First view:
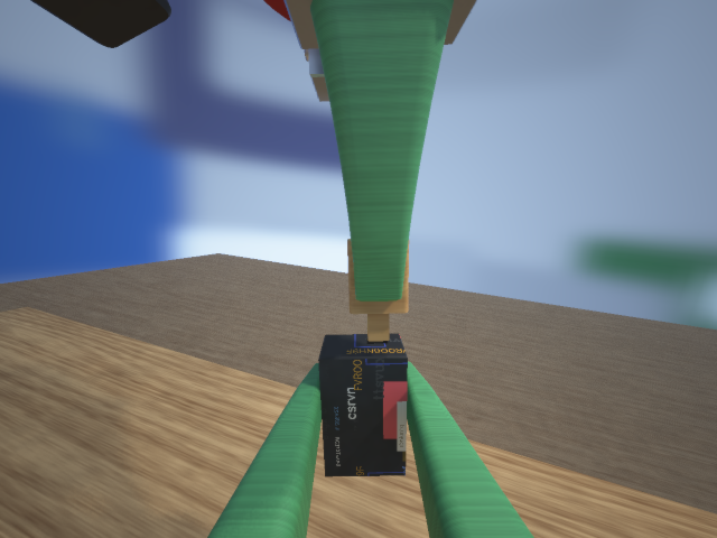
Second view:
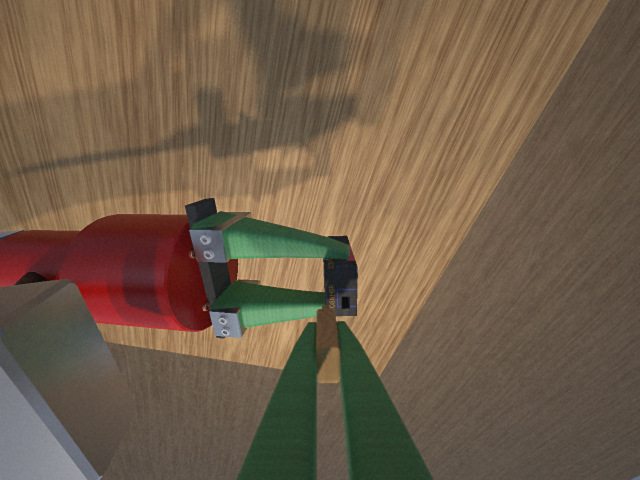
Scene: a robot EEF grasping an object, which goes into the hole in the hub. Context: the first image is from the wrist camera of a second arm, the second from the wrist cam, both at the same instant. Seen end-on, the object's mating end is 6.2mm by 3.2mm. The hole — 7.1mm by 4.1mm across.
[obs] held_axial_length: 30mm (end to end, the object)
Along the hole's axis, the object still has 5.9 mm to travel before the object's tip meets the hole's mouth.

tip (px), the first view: [378, 338]
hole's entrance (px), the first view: [377, 340]
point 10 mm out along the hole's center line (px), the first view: [376, 313]
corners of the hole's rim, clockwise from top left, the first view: [366, 338], [386, 337], [388, 343], [367, 343]
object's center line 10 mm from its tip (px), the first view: [377, 307]
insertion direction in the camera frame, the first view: [0.02, 0.98, 0.20]
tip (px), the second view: [325, 310]
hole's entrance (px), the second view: [345, 302]
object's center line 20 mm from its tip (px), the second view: [327, 343]
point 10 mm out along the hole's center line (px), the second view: [348, 316]
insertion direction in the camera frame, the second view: [0.01, -0.35, 0.94]
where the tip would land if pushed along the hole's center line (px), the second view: [325, 302]
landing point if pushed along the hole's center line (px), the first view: [378, 356]
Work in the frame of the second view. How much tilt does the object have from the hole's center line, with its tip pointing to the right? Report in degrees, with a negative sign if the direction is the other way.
0
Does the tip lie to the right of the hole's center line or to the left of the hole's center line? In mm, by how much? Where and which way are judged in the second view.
left, 10 mm
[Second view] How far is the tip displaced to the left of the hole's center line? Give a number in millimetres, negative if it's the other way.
10
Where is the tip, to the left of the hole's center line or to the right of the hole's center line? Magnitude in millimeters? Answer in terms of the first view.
0 mm
